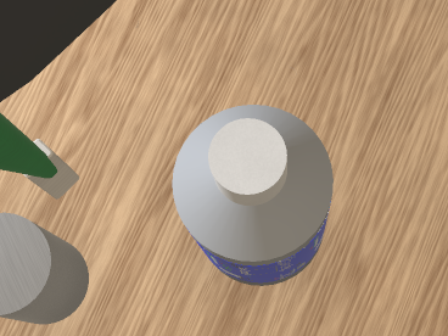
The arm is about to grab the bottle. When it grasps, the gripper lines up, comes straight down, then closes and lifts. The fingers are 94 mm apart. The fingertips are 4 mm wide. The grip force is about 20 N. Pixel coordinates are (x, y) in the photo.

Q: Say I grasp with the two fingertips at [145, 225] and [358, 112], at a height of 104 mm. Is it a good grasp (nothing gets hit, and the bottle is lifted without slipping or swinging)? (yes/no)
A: yes
